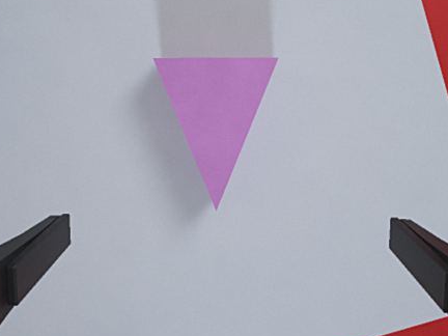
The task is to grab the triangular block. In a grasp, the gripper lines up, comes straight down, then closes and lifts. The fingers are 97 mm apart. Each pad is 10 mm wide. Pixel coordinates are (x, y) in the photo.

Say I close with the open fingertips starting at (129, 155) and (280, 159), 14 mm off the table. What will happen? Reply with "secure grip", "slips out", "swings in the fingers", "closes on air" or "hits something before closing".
secure grip
